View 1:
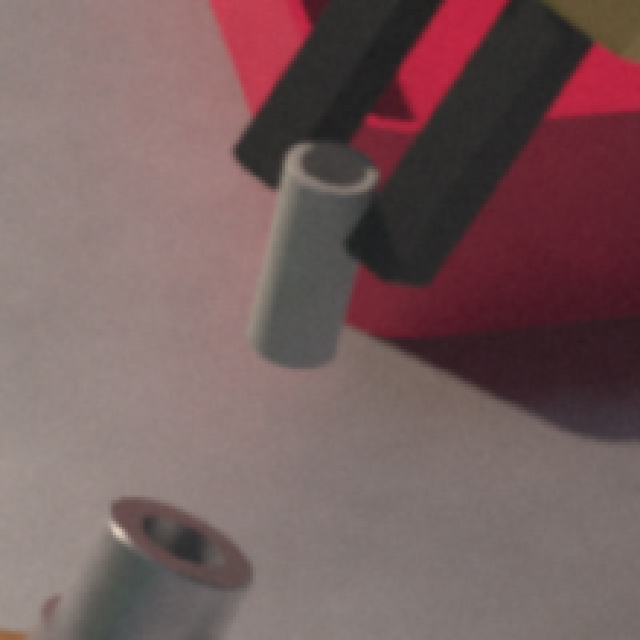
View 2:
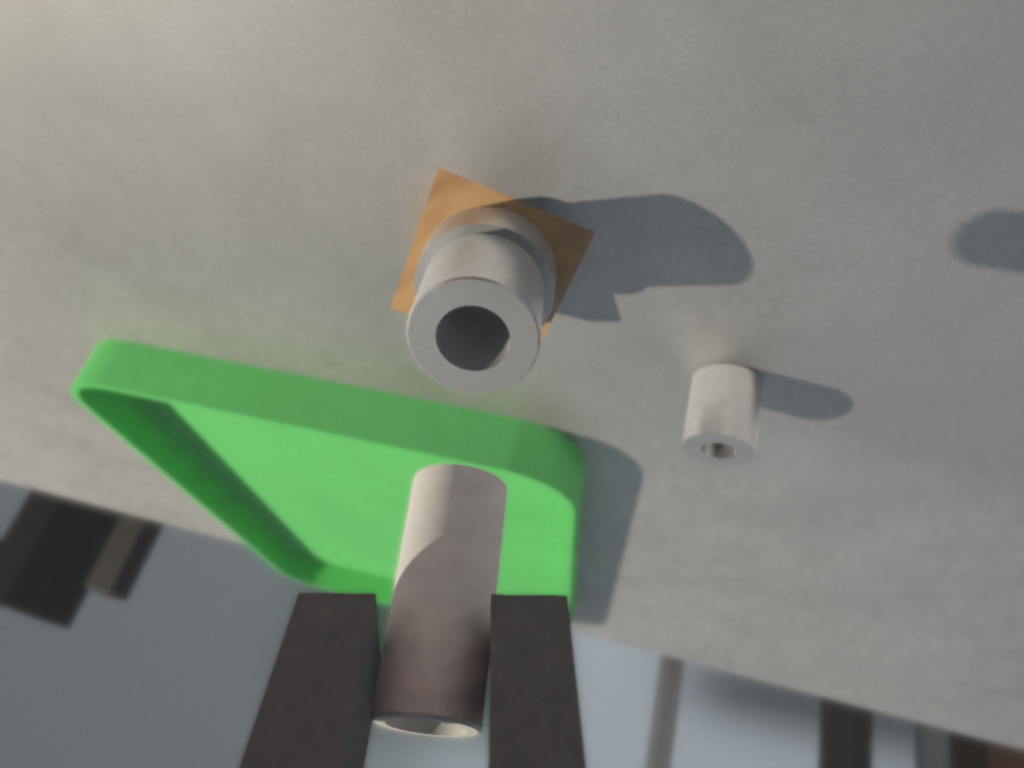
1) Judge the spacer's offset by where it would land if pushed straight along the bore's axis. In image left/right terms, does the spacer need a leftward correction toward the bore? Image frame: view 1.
Yes
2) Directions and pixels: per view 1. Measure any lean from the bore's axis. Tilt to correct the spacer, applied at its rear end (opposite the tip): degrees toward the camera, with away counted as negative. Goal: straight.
-19.9°
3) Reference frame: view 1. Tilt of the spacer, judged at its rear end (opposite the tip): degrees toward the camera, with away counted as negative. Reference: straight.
19.9°
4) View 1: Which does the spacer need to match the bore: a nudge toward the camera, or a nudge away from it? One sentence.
It needs a nudge away from the camera.
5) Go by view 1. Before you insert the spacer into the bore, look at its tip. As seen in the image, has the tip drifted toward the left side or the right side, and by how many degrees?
The right side, 10.7 degrees
